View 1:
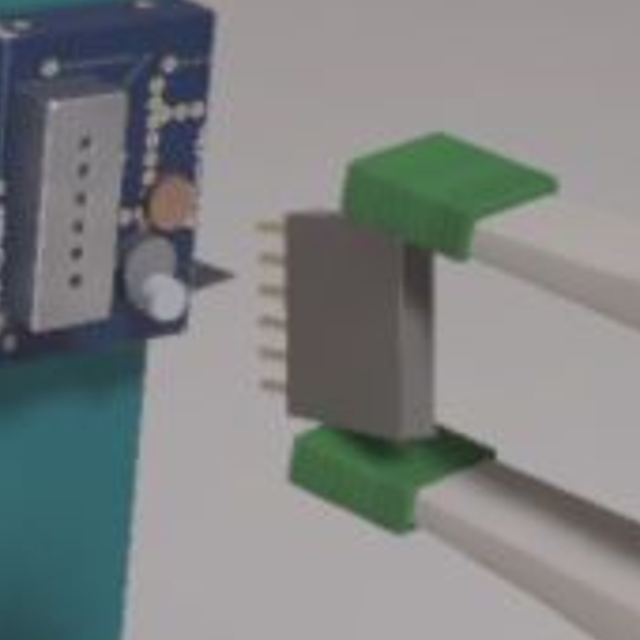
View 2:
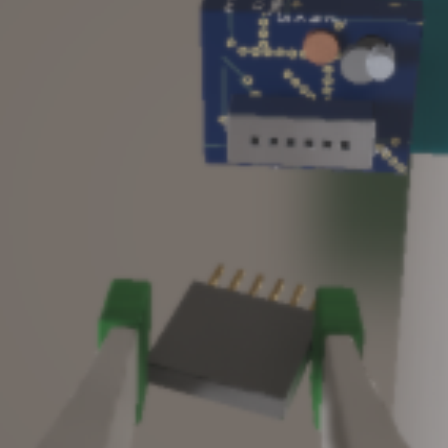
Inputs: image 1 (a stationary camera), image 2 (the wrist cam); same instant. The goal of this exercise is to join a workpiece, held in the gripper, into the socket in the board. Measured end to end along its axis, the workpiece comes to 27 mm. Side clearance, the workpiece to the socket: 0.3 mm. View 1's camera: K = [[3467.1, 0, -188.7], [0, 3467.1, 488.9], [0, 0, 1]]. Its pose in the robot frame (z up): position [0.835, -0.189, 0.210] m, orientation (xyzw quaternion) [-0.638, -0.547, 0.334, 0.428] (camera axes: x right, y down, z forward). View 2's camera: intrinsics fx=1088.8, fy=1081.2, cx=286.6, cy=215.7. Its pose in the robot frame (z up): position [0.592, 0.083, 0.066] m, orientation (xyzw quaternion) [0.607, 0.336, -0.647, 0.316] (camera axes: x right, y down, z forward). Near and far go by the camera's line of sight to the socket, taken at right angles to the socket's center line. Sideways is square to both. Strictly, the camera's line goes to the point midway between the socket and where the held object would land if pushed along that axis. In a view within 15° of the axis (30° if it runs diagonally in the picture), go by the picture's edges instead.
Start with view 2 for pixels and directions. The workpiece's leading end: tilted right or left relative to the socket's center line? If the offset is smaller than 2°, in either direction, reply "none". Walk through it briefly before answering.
Leading end at [271, 279]
20 mm back along its center line: [230, 358]
If it were straight, that would be at [261, 361]
The difference has a component of 31.7 px left
At about 6.57 px/mm, that's 31.7 / 6.57 = 4.8 mm
Its back end leans asin(4.8 / 20) = 14° that way, so its leading end points right
So: right
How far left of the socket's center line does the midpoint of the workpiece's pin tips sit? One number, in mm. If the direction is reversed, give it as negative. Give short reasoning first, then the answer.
Leading end at [271, 279], socket at [299, 143]
Gap along the axis ≈ 39.3 mm
Pushed straight in, it lands at [285, 153]
Its miss has a component of 13.3 px left
Scale that way ≈ 5.13 px/mm
Offset = 13.3 / 5.13 = 2.6 mm
So: +2.6
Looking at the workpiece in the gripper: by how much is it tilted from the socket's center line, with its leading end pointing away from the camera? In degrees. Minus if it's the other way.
-2
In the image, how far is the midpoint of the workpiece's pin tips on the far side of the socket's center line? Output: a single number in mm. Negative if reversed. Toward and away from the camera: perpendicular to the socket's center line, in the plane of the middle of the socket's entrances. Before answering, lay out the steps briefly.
View 2: leading end at [271, 279], socket at [299, 143]
View 1: leading end at [261, 305], socket at [81, 213]
Let g be the gap along the axis, d the offset away from view 2's camera, and s the offset to the right in view 2
s ≈ -2.6 mm
In view 2 it looks 23.1 mm out along the axis: 0.53 g + 0.85 d + 0.01 s = 23.1
In view 1 it looks 22.1 mm out along the axis: 0.63 g - 0.68 d + 0.36 s = 22.1
Solving: g = 39.4 mm, d = 2.6 mm
So: +2.6
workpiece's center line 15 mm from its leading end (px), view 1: [345, 320]
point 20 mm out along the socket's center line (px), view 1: [177, 268]
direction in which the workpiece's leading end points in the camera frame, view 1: [-0.47, -0.15, 0.87]
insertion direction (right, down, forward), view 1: [-0.49, -0.38, 0.79]
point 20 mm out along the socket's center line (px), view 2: [294, 202]
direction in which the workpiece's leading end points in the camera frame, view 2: [0.30, -0.56, 0.77]
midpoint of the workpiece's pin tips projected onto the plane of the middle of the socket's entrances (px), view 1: [65, 194]
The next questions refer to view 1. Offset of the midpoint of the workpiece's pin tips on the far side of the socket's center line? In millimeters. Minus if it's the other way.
-3.5
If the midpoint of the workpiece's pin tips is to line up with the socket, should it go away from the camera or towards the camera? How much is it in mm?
3.5 mm away
